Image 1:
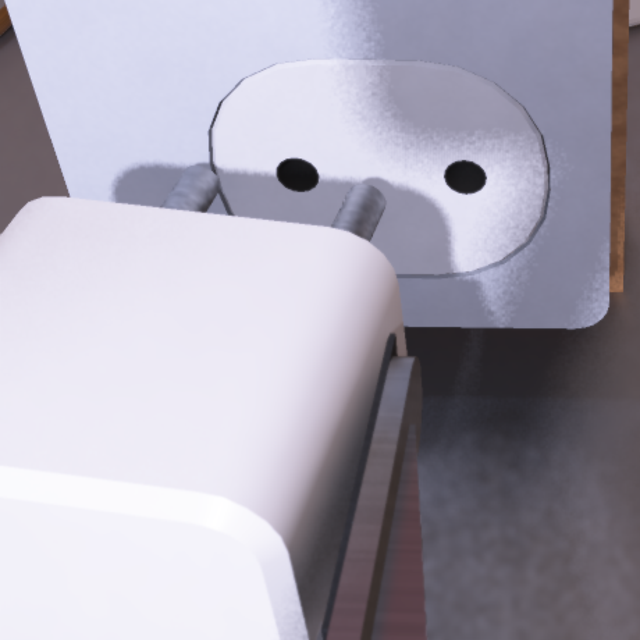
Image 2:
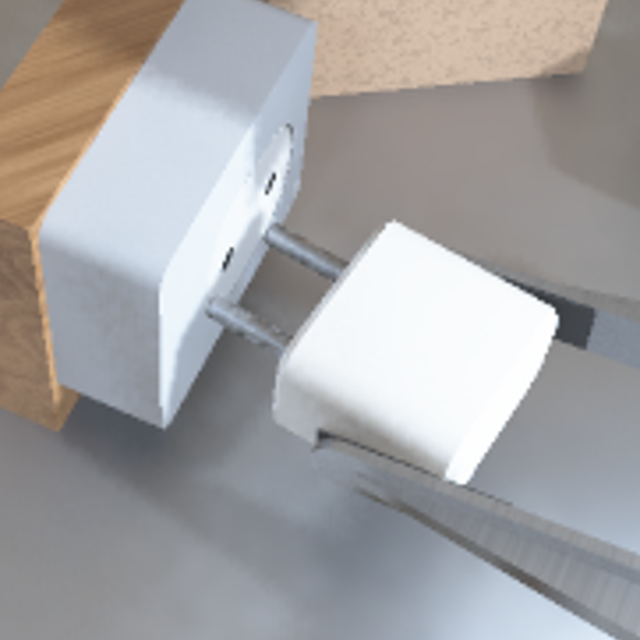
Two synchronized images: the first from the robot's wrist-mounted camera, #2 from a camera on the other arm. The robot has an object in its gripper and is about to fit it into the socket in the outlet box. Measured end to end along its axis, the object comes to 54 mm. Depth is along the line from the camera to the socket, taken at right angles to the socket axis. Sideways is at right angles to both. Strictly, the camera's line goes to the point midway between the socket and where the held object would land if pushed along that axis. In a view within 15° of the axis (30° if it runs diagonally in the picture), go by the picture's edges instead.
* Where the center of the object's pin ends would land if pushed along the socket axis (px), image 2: (225, 261)
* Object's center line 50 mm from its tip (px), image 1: (85, 549)
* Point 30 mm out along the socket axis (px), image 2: (400, 282)

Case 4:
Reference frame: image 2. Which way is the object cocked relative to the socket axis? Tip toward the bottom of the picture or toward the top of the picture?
Up

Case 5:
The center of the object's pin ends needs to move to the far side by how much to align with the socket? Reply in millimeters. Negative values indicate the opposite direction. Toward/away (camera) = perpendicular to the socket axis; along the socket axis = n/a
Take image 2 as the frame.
5.9

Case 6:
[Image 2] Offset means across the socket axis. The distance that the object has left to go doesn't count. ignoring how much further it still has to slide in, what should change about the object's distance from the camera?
make it farther
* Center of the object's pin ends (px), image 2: (240, 267)
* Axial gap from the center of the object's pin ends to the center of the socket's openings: 3.0 mm
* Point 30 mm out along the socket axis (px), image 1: (337, 363)
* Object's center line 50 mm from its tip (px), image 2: (482, 406)
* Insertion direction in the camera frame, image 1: [0.00, -0.67, 0.75]

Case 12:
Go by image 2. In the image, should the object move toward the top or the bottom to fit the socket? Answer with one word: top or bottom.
top

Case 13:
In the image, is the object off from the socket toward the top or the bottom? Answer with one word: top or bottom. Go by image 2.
bottom
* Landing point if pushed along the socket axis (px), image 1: (290, 171)

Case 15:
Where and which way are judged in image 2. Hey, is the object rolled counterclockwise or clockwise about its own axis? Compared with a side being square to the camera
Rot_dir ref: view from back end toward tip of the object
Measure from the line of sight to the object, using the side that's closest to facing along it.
Clockwise
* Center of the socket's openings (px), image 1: (381, 176)
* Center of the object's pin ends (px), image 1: (285, 187)
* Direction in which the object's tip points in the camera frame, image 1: [0.14, -0.66, 0.74]

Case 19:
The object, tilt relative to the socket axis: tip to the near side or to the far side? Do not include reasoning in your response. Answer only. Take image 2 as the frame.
Far side
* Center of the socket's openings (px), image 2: (249, 221)
